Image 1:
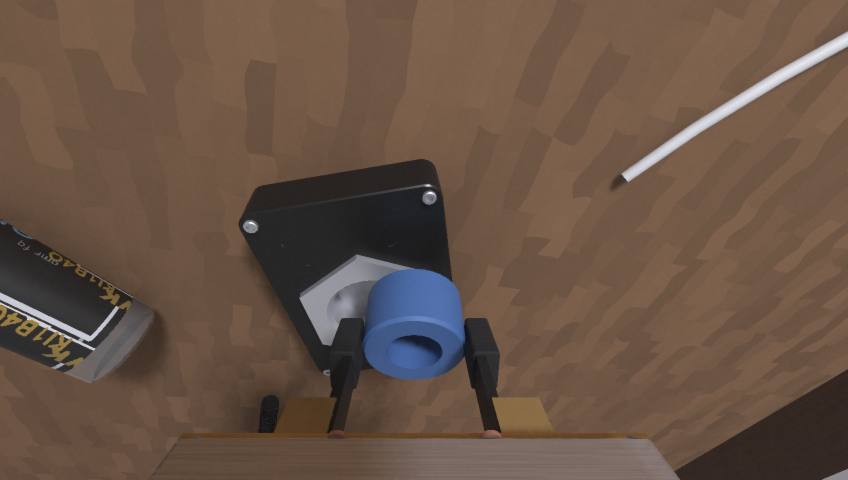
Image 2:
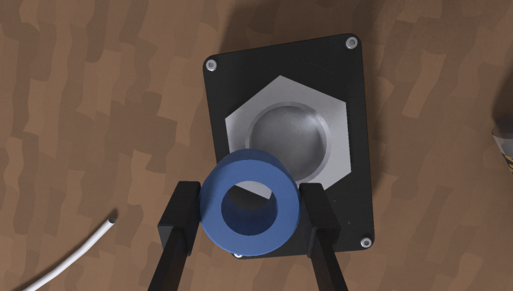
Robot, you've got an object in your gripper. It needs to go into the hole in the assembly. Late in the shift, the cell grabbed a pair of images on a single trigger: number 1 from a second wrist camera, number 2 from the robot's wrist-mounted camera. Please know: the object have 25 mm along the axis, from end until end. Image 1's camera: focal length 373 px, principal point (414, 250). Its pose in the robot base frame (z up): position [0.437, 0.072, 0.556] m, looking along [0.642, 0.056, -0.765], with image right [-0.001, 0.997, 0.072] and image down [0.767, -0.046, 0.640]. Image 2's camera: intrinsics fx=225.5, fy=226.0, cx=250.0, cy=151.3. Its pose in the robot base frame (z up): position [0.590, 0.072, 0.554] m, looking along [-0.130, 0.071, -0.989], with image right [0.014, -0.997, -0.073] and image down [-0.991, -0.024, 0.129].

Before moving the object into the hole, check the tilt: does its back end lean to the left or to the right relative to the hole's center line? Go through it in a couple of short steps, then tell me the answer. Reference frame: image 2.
Leading end at (249, 189)
20 mm back along its center line: (249, 203)
If it were straight, that would be at (246, 203)
The difference has a component of 3.6 px to the right
At about 2.49 px/mm, that's 3.6 / 2.49 = 1.4 mm
Its back end leans asin(1.4 / 20) = 4° that way, so its leading end points to the left
Final answer: Right
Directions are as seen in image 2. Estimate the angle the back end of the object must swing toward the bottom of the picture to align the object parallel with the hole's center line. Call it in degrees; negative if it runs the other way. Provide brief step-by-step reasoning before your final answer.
Leading end at (249, 189)
20 mm back along its center line: (249, 203)
If it were straight, that would be at (246, 203)
The difference has a component of 0.1 px toward the bottom of the picture
At about 2.41 px/mm, that's 0.1 / 2.41 = 0.0 mm
Its back end leans asin(0.0 / 20) = 0° that way
Final answer: 0
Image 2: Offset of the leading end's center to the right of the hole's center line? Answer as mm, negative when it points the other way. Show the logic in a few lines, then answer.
Leading end at (249, 189), hole at (287, 145)
Gap along the axis ≈ 13.0 mm
Pushed straight in, it lands at (251, 182)
Its miss has a component of 35.7 px to the left
Scale that way ≈ 1.87 px/mm
Offset = 35.7 / 1.87 = 19.1 mm
Final answer: -19.1
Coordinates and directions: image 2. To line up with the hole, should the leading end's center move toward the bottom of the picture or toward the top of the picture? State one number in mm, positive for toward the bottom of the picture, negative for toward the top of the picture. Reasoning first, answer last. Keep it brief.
Leading end at (249, 189), hole at (287, 145)
Gap along the axis ≈ 13.0 mm
Pushed straight in, it lands at (251, 182)
Its miss has a component of 37.3 px toward the bottom of the picture
Scale that way ≈ 1.84 px/mm
Offset = 37.3 / 1.84 = 20.3 mm
Final answer: -20.3
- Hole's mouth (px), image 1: (373, 313)
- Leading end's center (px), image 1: (414, 302)
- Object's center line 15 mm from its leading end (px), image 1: (414, 330)
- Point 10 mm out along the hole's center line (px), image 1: (373, 329)
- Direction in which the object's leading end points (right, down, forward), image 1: [0.00, -0.64, 0.77]
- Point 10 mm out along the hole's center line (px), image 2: (289, 147)
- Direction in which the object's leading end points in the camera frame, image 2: [0.00, -0.13, 0.99]
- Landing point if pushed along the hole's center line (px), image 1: (412, 281)
